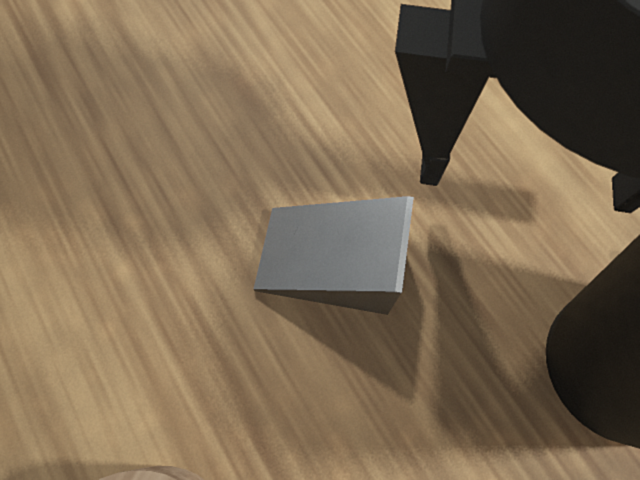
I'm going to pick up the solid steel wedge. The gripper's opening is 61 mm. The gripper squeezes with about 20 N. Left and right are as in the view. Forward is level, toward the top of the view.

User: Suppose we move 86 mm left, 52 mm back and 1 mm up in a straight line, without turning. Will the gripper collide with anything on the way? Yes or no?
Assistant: Yes
